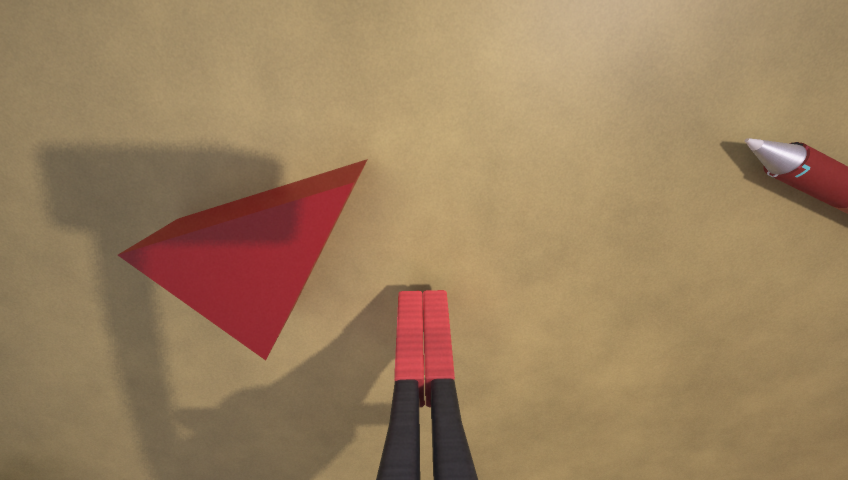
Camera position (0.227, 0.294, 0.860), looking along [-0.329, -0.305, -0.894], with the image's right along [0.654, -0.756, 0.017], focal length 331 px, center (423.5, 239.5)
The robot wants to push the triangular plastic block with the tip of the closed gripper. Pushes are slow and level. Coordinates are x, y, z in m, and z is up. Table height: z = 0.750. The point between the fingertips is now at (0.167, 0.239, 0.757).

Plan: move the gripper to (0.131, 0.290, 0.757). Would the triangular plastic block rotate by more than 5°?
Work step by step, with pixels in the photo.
The push goes from (422, 307) to (259, 295).
In the photo, it goes mostly left.
The center of mass is at (262, 252). Projected to the push's height, it's at (270, 244).
The push's line passes below the center of mass.
Pushing left, below the center of mass, turns it clockwise.
Answer: Yes.

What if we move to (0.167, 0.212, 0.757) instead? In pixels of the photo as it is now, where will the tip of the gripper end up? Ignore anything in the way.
(473, 341)

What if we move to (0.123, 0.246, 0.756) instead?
(344, 358)

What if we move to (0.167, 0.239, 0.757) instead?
(423, 306)
